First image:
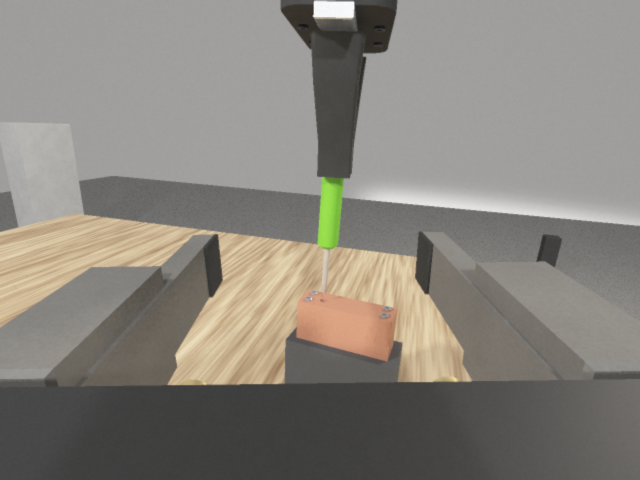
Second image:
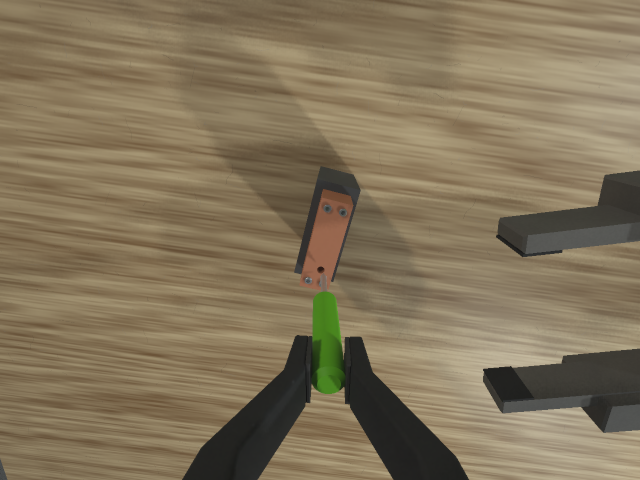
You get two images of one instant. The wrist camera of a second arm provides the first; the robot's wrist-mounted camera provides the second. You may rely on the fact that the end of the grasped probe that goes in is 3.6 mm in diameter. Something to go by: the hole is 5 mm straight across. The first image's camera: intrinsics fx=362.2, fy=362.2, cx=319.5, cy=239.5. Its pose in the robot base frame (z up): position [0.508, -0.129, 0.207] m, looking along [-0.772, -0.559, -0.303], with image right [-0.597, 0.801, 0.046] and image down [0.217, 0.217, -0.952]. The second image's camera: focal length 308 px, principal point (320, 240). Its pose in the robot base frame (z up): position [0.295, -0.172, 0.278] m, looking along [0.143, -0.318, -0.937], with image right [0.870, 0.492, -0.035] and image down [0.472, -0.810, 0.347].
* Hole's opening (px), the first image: (323, 300)
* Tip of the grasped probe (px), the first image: (323, 295)
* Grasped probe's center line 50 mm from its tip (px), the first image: (329, 221)
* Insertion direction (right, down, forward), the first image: [-0.05, 0.95, 0.30]
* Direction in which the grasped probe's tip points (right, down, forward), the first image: [-0.07, 0.93, 0.35]
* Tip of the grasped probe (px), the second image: (323, 273)
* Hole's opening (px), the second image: (320, 269)
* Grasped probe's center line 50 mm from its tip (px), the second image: (325, 317)
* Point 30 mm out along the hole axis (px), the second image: (319, 293)
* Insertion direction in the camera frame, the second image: [0.03, -0.35, 0.94]
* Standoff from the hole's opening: 4.6 mm
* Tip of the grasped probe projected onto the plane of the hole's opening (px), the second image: (323, 270)
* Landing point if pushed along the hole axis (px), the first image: (323, 301)

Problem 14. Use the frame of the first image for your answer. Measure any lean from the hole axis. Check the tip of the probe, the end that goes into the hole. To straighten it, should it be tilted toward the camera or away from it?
Toward the camera

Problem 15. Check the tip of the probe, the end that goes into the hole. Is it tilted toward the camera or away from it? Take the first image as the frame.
Away from it

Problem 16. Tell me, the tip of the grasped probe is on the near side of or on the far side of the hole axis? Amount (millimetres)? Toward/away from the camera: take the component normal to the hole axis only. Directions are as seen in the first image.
Near side, 1.7 mm

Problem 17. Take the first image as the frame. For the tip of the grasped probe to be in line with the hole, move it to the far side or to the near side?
Far side

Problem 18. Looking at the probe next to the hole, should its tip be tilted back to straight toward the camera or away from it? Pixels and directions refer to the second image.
Its tip should be tilted back toward the camera.

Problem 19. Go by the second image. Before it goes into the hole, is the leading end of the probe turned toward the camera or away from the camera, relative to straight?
away
